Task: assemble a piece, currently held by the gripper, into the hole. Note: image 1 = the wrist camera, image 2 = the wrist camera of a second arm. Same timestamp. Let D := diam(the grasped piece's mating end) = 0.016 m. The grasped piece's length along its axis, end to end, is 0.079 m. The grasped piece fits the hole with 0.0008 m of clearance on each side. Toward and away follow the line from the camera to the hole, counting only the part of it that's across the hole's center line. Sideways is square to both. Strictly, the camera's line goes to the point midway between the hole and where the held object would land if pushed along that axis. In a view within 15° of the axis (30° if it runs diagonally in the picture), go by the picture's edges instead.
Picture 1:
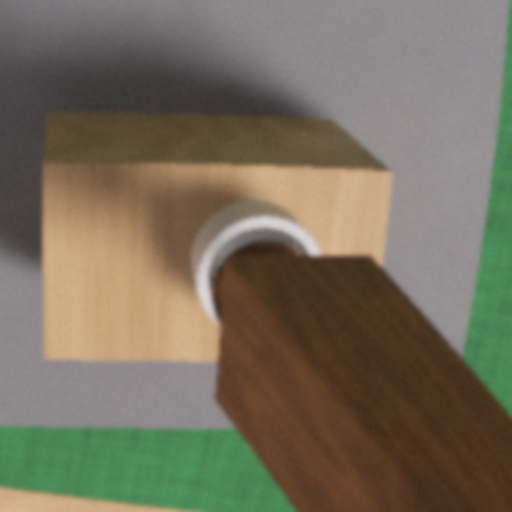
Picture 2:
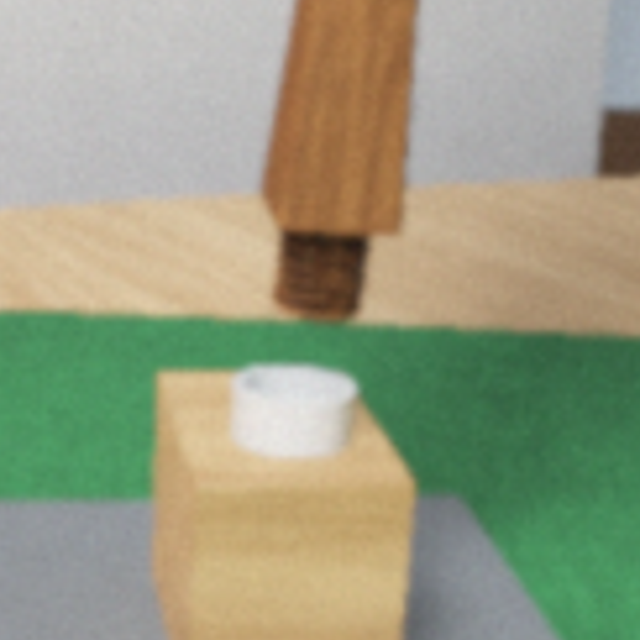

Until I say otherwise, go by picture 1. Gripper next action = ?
Tilt the piece's back end 7° left, pivoting on its leading end. Shift the piece 0.8 mm right and 4.3 mm to the far side. Then guide it straight in.
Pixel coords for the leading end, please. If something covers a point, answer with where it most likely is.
[260, 289]
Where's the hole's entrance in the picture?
[261, 279]
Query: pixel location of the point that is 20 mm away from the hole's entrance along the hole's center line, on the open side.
[286, 331]
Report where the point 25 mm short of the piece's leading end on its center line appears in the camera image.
[316, 356]
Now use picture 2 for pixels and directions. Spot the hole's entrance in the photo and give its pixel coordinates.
[294, 384]
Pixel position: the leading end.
[315, 306]
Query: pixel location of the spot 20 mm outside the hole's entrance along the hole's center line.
[301, 269]
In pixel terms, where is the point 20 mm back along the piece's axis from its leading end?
[331, 193]
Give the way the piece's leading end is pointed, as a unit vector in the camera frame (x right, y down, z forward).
[-0.09, 0.90, 0.42]
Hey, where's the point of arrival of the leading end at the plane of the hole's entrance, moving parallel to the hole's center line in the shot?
[311, 379]
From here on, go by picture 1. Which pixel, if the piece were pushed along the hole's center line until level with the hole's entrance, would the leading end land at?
[246, 258]
